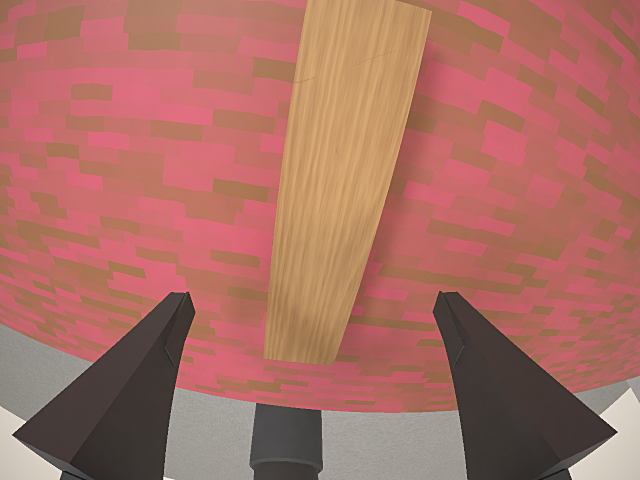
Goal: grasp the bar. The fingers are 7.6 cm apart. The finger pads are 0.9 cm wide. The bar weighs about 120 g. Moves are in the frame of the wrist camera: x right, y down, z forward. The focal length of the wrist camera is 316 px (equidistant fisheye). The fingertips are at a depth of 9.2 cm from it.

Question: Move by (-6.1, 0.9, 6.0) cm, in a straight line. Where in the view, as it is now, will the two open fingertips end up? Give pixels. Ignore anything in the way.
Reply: (136, 291) and (269, 297)

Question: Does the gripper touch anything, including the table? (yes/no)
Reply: yes
